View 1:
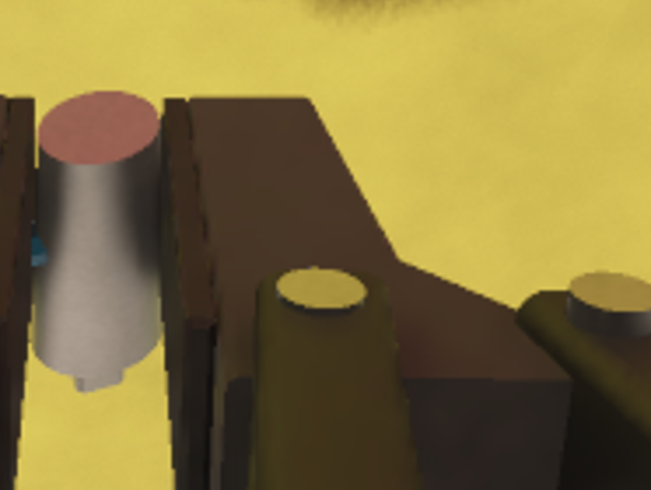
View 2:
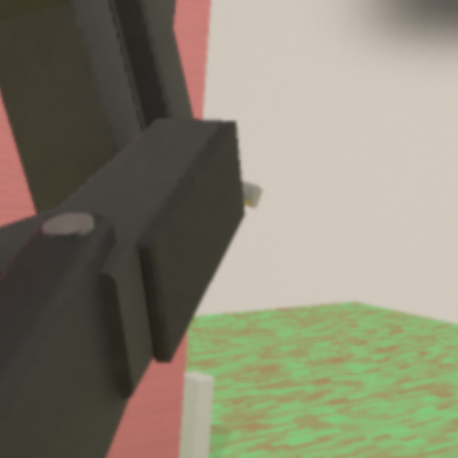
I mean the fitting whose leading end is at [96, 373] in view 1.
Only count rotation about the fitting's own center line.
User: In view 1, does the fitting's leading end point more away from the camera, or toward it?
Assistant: away

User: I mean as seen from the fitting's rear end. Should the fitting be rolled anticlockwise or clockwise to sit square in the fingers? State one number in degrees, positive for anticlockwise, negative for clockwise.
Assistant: -17

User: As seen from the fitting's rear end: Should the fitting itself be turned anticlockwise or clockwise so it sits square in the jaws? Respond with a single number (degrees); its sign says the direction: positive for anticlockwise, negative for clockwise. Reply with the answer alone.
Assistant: -17
